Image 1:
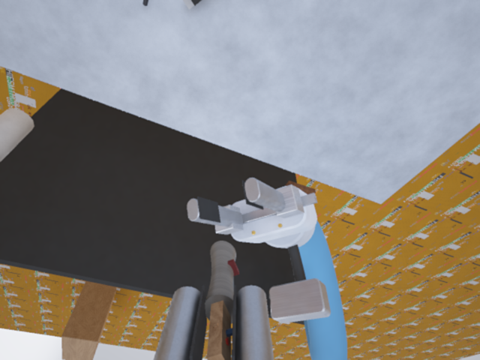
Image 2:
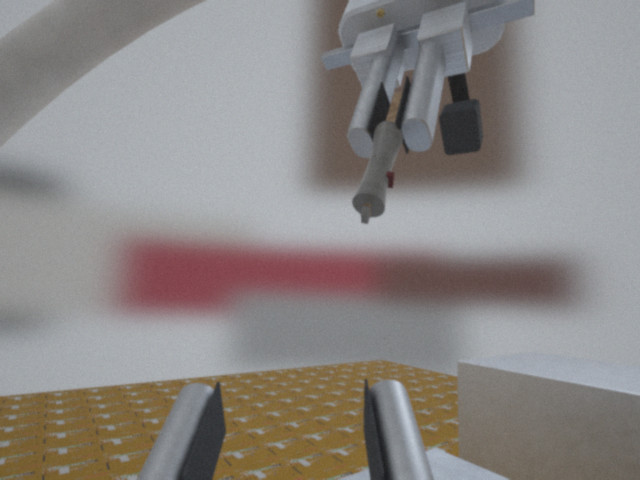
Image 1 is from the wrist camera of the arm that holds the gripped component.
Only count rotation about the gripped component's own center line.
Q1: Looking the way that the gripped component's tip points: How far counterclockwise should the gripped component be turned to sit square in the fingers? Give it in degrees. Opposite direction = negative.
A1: -19
